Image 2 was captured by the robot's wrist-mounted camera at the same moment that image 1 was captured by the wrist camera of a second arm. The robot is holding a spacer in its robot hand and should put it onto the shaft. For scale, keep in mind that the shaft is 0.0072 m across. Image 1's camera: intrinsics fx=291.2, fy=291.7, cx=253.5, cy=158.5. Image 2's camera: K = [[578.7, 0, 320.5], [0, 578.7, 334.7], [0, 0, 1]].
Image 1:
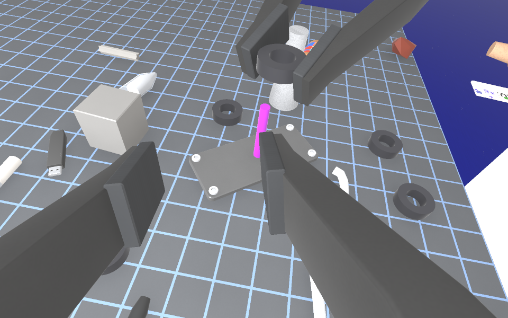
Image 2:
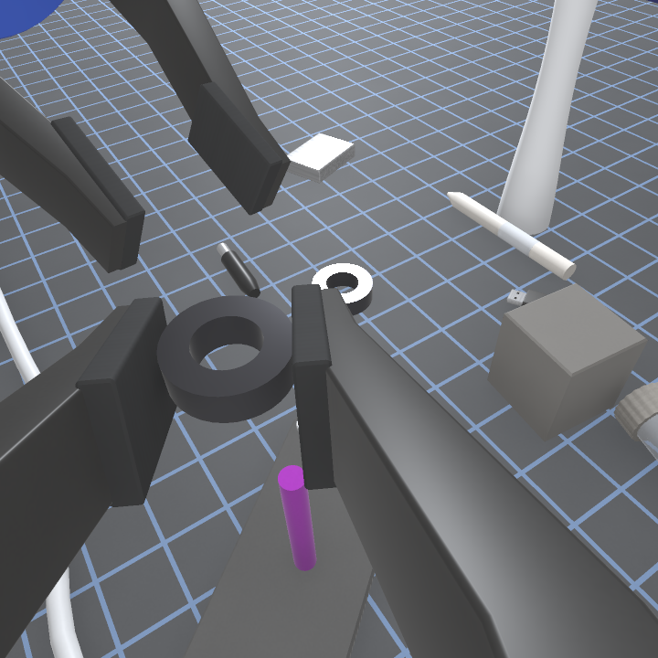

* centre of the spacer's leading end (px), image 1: [280, 70]
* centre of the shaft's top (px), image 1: [265, 106]
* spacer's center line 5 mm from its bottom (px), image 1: [281, 62]
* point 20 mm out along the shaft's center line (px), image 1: [269, 82]
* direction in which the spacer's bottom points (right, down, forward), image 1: [-0.08, 0.66, 0.75]
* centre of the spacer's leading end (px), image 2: [232, 369]
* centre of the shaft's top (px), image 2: [291, 477]
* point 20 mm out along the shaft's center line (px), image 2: [284, 432]
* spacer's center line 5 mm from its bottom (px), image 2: [229, 354]
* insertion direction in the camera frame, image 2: [0.05, 0.69, 0.72]
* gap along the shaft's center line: 36 mm
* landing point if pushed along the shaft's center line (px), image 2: [254, 460]
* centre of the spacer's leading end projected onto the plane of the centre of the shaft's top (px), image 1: [271, 117]
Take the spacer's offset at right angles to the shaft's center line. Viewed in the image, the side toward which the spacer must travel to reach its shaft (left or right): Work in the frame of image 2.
Right
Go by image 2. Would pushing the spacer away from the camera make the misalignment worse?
Yes
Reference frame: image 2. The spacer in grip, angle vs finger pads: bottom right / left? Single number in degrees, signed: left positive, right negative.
1
